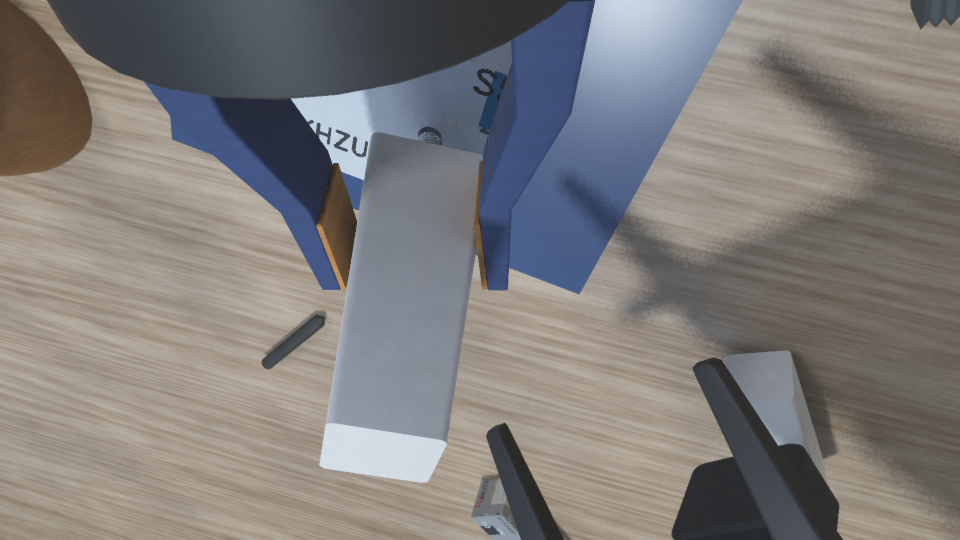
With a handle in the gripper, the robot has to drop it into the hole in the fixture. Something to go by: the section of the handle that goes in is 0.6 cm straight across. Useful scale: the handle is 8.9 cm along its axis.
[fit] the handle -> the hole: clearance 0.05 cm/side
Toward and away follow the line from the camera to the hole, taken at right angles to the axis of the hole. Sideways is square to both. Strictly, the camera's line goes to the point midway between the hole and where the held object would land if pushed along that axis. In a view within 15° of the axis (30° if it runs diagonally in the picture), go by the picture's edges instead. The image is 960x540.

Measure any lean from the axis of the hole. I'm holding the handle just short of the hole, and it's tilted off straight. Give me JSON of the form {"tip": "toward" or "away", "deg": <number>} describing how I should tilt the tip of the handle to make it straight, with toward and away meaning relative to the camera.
{"tip": "away", "deg": 2.8}
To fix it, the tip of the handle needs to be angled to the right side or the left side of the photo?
It needs to be angled to the right side.
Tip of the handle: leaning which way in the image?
Left
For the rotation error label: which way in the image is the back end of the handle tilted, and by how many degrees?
Right, 13.9°
